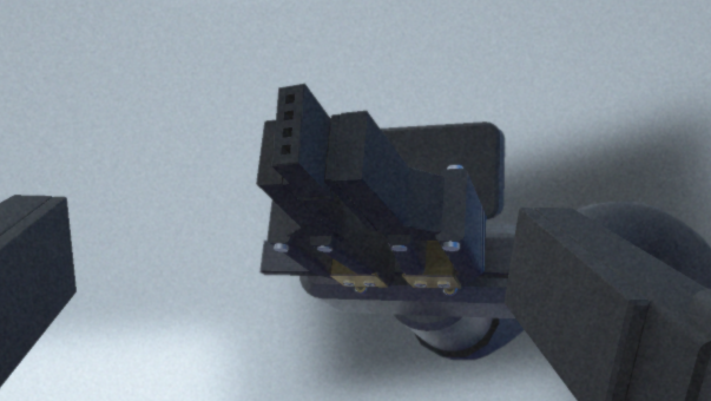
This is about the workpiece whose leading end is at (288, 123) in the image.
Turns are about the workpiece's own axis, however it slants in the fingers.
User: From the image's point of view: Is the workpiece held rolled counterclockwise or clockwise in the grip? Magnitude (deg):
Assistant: 3° counterclockwise
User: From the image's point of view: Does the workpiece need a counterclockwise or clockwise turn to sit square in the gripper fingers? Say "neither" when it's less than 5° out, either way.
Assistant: neither
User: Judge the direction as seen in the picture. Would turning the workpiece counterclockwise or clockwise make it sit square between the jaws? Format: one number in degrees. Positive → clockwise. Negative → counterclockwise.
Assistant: 3
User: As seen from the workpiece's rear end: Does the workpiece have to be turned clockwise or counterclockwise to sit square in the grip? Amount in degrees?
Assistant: 3° counterclockwise
